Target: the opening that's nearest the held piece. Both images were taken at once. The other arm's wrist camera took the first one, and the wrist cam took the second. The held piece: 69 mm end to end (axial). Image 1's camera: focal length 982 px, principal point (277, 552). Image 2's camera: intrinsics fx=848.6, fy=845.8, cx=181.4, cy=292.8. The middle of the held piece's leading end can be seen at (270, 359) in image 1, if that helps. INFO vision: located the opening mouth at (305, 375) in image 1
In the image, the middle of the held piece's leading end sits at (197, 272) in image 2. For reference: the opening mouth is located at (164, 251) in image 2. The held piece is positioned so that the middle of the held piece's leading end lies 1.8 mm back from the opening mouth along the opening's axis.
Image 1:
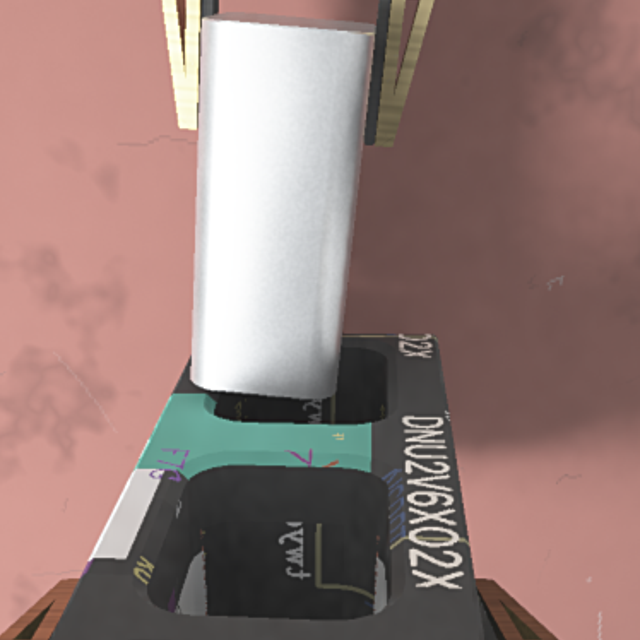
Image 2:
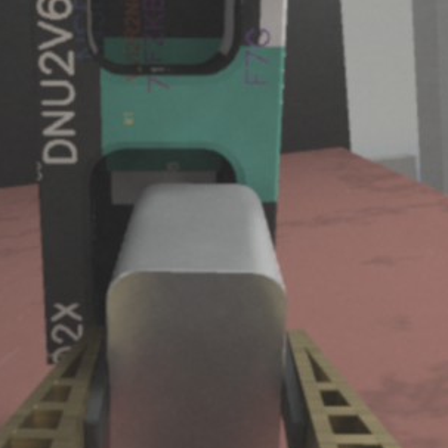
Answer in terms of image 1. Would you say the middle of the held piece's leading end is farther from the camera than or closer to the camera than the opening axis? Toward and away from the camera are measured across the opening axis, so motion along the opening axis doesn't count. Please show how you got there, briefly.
Image 1: leading end at (270, 359), opening at (305, 375)
Image 2: leading end at (197, 272), opening at (164, 251)
Let g be the gap along the axis, d the offset away from image 1's camera, and s the offset to the right in image 1
s ≈ -7.9 mm
In image 1 it looks 3.7 mm out along the axis: 0.94 g + 0.35 d + 0.01 s = 3.7
In image 2 it looks 6.7 mm out along the axis: 0.29 g + 0.96 d - 0.06 s = 6.7
Solving: g = 1.8 mm, d = 5.9 mm
Answer: farther
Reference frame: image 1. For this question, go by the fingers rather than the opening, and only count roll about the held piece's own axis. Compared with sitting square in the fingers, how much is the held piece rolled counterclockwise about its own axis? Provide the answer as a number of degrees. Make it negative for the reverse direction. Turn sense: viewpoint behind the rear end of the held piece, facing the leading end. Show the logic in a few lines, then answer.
Across its leading end, its midline runs from (203, 352) to (338, 366)
Square in the fingers, that would run from (203, 352) to (338, 366)
So it's rolled about 0°
Answer: 0
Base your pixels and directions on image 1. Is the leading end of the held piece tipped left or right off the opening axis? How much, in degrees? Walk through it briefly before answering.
Leading end at (270, 359)
50 mm back along its center line: (287, 124)
If it were straight, that would be at (266, 123)
The difference has a component of 20.8 px right
At about 4.89 px/mm, that's 20.8 / 4.89 = 4.3 mm
Its rear end leans asin(4.3 / 50) = 5° that way, so its leading end points left
Answer: 5° left
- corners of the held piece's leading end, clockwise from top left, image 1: (217, 322), (342, 334), (334, 403), (185, 387)
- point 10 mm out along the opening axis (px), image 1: (305, 332)
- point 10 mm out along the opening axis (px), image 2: (165, 262)
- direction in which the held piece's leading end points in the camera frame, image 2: [0.02, -0.34, 0.94]
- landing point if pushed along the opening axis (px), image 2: (196, 270)
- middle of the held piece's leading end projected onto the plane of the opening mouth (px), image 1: (270, 366)
